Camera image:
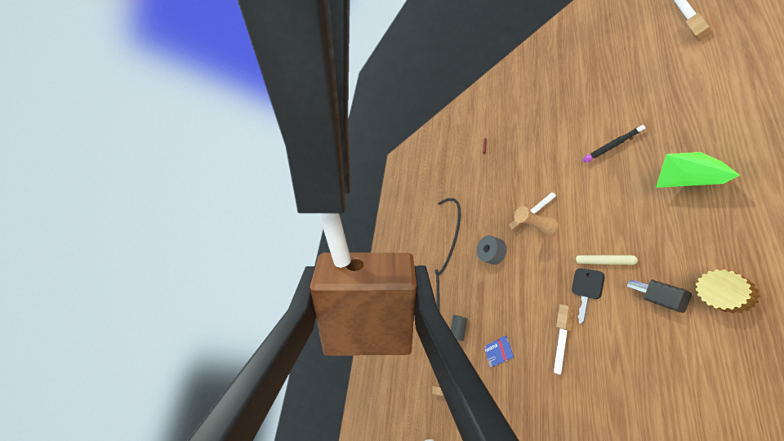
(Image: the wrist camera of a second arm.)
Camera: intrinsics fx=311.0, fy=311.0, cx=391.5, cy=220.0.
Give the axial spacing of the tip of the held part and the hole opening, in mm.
1
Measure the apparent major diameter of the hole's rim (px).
18
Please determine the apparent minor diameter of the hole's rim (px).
12
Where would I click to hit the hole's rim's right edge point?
(363, 262)
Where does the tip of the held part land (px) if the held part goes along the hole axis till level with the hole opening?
(343, 263)
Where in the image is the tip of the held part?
(342, 262)
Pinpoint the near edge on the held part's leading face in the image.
(343, 267)
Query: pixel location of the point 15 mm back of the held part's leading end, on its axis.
(333, 231)
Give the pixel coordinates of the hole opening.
(355, 263)
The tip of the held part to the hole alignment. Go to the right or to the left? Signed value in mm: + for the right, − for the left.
5
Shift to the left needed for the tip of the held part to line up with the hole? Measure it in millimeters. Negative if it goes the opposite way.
-5
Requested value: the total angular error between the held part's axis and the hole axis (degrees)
7
